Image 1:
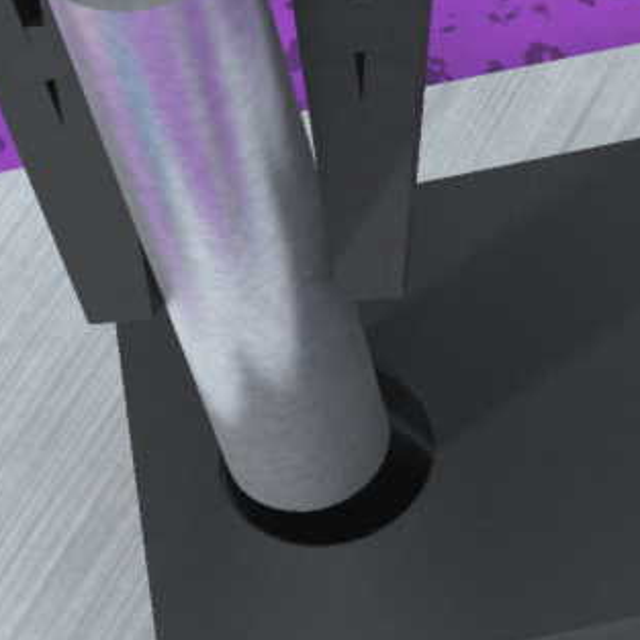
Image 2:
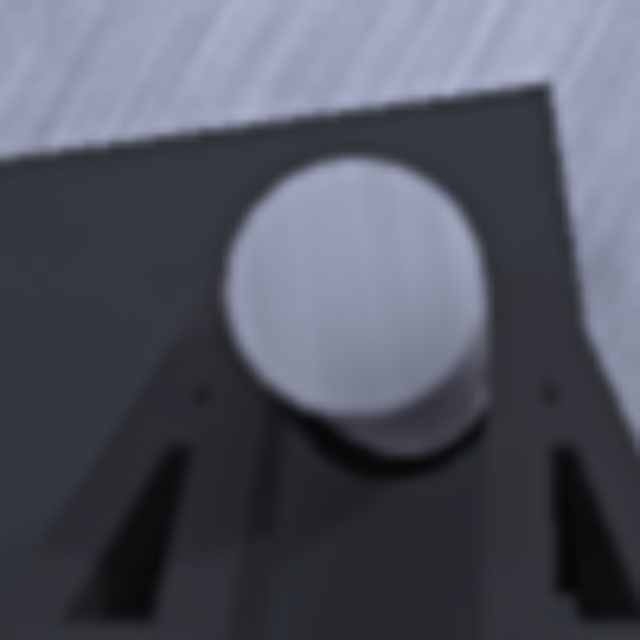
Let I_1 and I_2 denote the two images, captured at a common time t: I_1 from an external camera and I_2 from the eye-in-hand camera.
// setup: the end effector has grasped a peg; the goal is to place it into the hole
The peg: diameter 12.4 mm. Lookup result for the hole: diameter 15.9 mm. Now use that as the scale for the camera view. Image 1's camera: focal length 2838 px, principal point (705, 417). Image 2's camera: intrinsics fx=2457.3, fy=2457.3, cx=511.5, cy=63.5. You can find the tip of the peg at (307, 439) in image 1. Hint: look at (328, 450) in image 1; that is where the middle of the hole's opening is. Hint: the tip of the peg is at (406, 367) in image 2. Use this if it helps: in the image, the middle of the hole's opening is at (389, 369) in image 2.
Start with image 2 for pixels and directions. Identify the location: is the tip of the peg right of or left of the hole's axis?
right
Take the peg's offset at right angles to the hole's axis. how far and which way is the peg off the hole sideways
1 mm right
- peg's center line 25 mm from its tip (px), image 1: (244, 249)
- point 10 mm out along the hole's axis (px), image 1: (306, 379)
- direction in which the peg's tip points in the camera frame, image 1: [0.05, 0.52, 0.85]
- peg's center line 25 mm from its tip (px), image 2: (388, 339)
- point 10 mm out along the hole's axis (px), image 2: (382, 359)
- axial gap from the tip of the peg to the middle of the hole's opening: 2 mm
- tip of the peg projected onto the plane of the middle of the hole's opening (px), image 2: (407, 369)
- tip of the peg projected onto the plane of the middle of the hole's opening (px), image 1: (311, 452)
